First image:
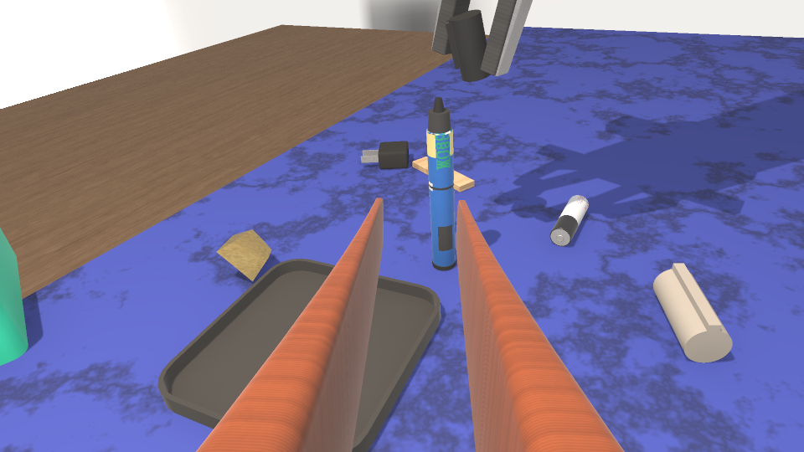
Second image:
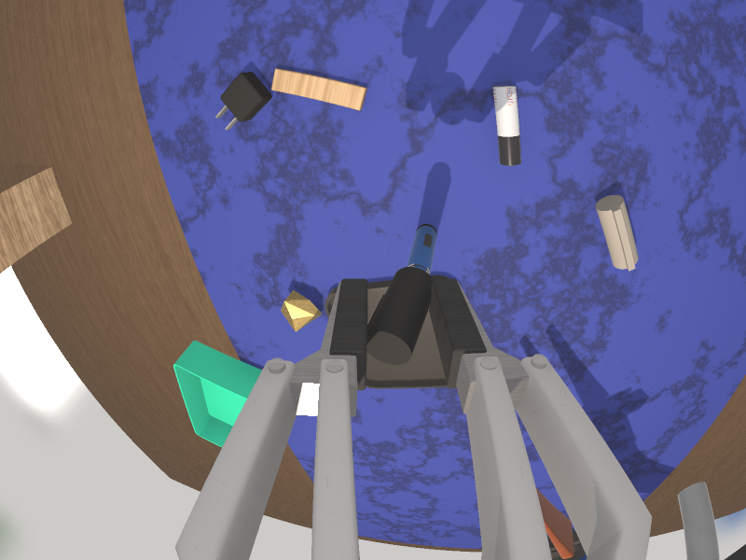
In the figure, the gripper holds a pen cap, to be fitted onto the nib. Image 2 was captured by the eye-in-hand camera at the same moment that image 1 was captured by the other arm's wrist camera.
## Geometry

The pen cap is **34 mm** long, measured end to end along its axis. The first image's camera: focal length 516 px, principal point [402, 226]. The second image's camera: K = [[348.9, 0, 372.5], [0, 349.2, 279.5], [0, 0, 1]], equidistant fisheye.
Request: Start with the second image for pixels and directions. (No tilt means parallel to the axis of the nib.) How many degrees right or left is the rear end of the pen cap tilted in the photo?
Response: 7° left.
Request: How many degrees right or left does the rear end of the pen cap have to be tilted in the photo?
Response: 7° right.
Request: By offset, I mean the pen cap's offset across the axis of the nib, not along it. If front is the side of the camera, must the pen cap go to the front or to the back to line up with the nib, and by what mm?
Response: To the back, 32.8 mm.
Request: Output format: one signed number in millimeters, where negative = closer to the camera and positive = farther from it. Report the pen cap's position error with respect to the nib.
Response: -32.8
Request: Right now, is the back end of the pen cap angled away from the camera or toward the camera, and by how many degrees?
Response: Away from the camera, 9 degrees
